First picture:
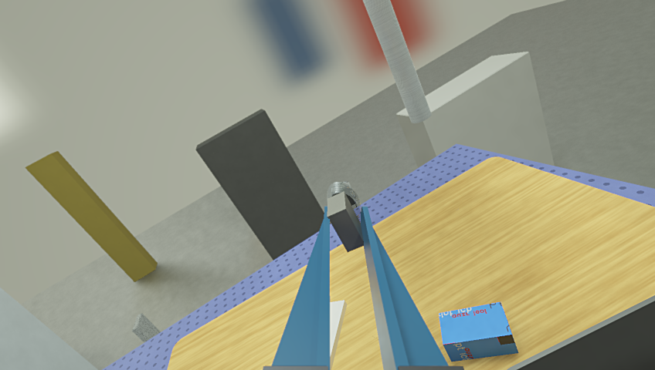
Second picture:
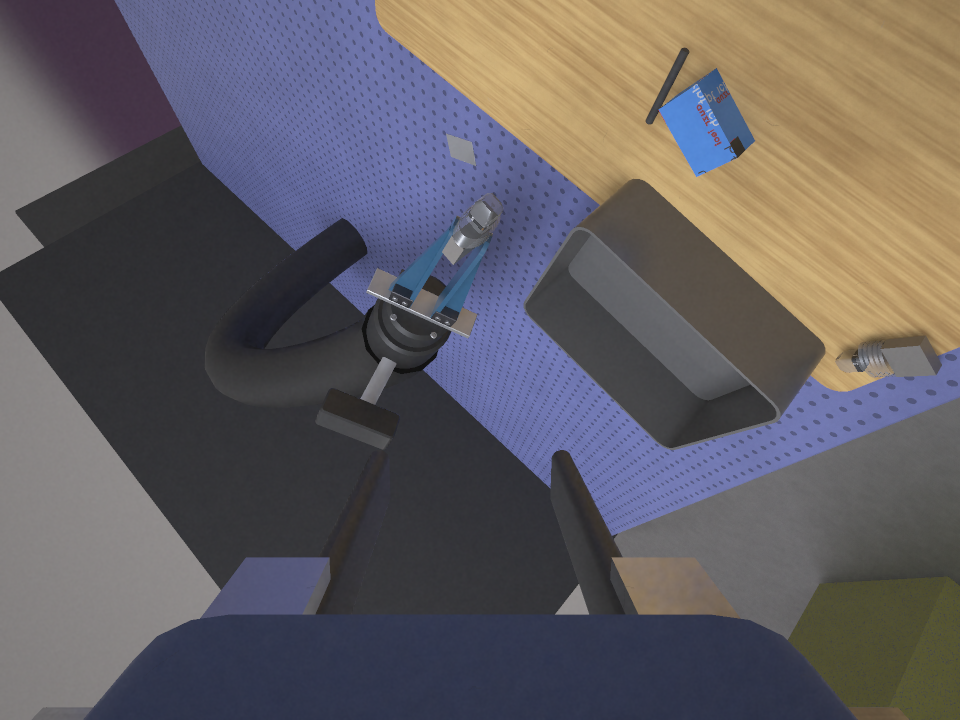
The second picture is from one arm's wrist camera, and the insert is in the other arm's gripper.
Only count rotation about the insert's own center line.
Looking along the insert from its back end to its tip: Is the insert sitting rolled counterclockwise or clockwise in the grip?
counterclockwise
